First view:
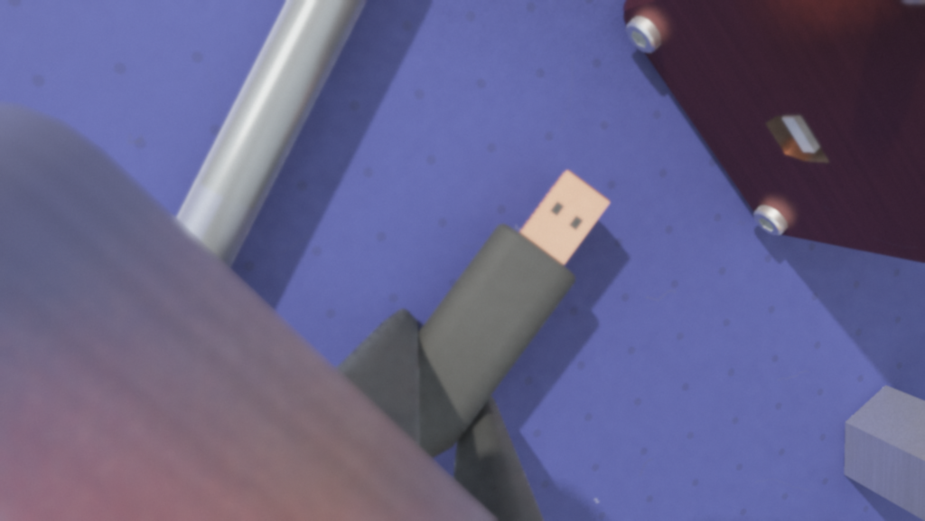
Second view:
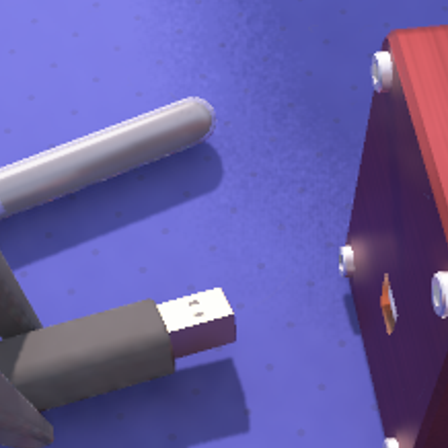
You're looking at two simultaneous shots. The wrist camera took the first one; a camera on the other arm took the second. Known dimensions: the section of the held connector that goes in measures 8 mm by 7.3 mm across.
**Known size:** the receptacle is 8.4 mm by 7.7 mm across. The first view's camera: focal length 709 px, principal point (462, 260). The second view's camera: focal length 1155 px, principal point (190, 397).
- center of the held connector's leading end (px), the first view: (584, 187)
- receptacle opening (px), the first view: (794, 139)
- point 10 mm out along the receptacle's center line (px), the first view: (746, 187)
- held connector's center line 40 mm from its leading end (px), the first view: (429, 396)
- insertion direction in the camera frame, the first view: [0.72, -0.69, 0.09]
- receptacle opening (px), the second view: (388, 306)
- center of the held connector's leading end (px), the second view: (229, 316)
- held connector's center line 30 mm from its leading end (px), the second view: (64, 363)
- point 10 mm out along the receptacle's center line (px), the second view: (326, 313)
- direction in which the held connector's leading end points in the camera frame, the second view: [0.95, -0.28, 0.12]
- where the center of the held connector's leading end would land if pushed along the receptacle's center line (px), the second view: (363, 302)
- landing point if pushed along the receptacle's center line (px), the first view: (690, 83)

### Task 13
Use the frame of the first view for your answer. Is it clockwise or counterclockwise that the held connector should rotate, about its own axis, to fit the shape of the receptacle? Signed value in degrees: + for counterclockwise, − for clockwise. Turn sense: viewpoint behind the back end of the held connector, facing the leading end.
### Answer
-19.1

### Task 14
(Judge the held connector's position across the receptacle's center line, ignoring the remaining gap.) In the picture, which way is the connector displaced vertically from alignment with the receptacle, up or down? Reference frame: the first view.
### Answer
Up

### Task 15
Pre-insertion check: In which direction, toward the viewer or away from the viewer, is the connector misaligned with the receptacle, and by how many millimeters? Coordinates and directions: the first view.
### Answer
Away from the viewer, 8.4 mm

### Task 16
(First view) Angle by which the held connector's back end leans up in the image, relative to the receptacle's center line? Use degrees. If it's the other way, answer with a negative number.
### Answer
-8.7

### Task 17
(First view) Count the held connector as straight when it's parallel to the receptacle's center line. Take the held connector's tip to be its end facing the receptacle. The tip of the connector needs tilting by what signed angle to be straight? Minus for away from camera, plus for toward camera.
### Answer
-6.2°

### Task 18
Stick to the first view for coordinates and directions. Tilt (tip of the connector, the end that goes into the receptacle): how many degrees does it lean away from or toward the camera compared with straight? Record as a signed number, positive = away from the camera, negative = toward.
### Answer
-6.2°

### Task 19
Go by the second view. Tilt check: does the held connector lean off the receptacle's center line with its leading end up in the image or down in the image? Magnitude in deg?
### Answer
up, 9.7°
